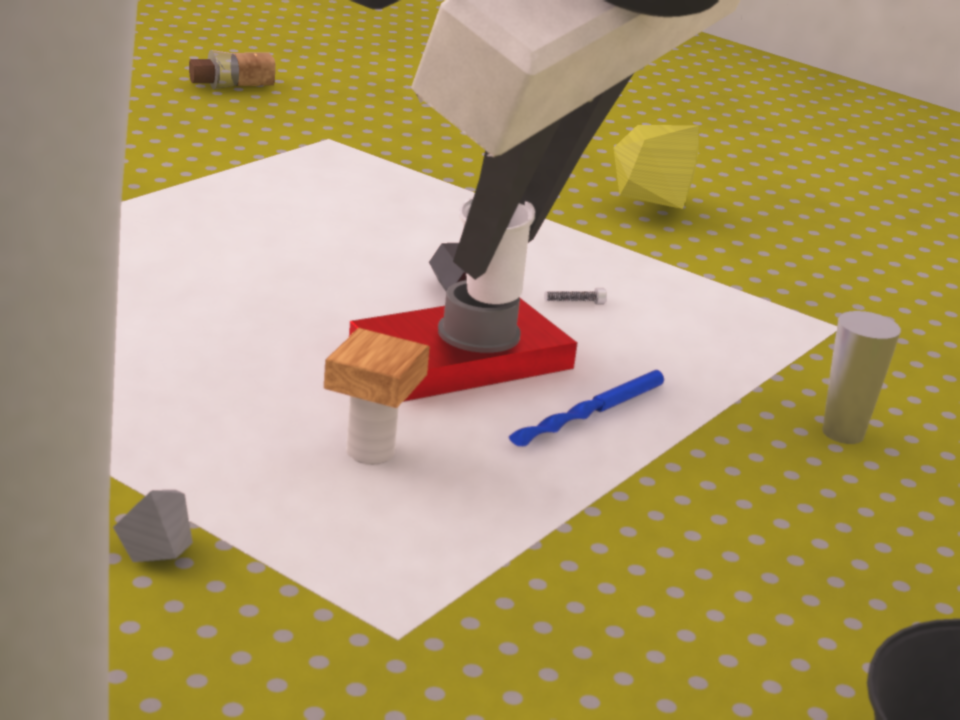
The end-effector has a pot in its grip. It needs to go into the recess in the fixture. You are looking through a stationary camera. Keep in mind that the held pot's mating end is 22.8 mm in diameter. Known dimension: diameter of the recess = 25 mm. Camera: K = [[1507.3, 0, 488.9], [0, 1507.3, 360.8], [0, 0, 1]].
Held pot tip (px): [495, 288]
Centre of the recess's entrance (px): [483, 295]
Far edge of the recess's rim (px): [484, 282]
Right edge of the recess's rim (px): [513, 298]
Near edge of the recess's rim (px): [481, 307]
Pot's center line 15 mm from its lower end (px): [495, 257]
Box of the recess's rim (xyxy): [453, 282, 512, 308]
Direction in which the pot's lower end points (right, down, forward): [-0.02, 0.82, 0.57]
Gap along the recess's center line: 5 mm
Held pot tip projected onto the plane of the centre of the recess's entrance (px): [494, 299]
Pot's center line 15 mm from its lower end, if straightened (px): [499, 255]
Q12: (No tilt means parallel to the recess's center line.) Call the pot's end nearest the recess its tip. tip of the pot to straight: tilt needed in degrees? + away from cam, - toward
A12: -7.9°
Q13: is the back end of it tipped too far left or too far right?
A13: left
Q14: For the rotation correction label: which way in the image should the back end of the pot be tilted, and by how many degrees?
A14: Right, 4.5°
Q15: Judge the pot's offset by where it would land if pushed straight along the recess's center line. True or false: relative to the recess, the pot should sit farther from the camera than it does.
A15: True
